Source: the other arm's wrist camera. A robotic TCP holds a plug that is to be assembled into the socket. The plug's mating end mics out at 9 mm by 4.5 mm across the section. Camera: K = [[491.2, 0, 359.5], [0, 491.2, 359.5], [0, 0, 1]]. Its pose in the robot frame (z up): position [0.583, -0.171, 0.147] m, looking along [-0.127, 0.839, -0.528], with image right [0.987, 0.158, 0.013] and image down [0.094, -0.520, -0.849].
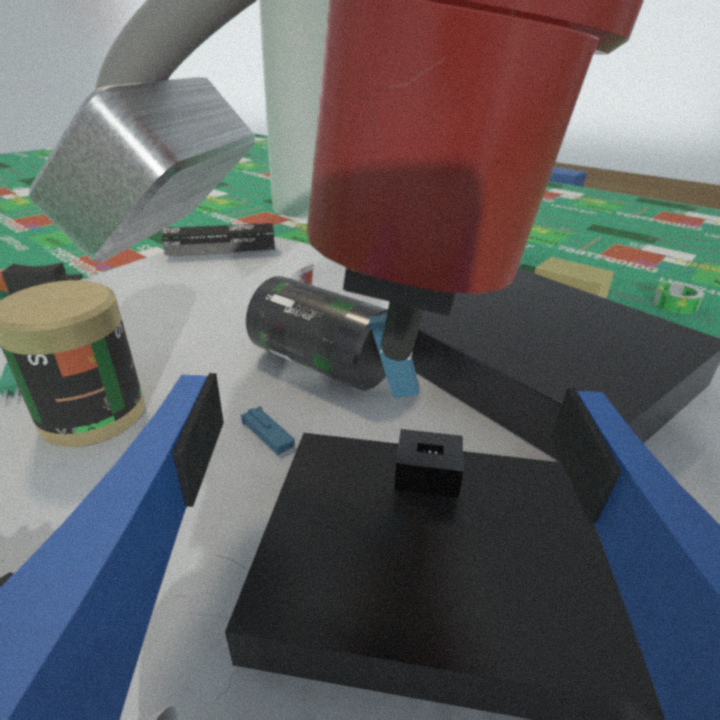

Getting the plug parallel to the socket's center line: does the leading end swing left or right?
Left
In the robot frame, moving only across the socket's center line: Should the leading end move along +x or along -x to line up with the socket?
+x
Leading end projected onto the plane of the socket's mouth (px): (403, 430)
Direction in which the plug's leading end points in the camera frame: [0.28, 0.85, 0.46]
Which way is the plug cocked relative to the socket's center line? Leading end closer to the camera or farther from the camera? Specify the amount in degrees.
Closer, 1°
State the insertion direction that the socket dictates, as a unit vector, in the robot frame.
[0.00, 0.00, -1.00]
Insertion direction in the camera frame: [-0.01, 0.85, 0.53]
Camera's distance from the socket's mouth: 17.6 cm
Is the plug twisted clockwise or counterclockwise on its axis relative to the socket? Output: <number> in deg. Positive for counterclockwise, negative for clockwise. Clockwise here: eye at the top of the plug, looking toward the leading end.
-3
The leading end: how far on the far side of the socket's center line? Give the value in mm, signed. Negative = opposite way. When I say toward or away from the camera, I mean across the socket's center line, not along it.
+8.3
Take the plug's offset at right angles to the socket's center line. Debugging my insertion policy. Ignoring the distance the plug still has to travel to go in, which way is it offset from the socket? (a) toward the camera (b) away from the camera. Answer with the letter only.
b
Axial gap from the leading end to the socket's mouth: 16.6 mm
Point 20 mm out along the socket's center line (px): (435, 402)
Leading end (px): (406, 393)
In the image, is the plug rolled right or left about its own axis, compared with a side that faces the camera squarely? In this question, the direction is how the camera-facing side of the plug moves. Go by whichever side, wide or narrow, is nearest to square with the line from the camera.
Left
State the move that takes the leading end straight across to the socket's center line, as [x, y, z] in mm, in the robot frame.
[10.0, -8.3, 0.0]
